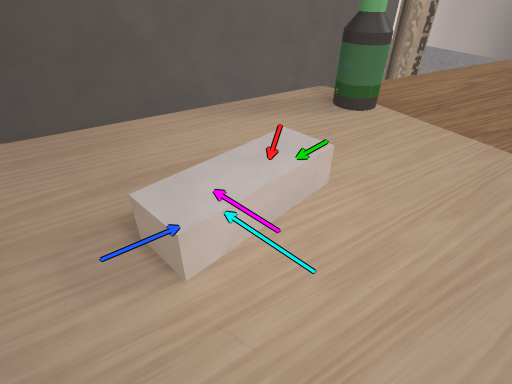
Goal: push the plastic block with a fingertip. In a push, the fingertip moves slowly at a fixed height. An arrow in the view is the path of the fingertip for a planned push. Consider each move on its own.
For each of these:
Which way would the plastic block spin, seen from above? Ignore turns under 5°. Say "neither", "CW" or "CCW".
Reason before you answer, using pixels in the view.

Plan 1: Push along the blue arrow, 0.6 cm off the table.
Center of mass: (245, 187)
Path: (101, 259) to (177, 227)
Looking along the push, its line passes 0.1 cm left of the center of mass.
That leaves almost no lever to turn it.
Answer: neither

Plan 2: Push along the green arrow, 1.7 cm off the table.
Center of mass: (245, 187)
Path: (326, 141) to (298, 157)
The line of the push goes through the center of mass.
That leaves almost no lever to turn it.
Answer: neither
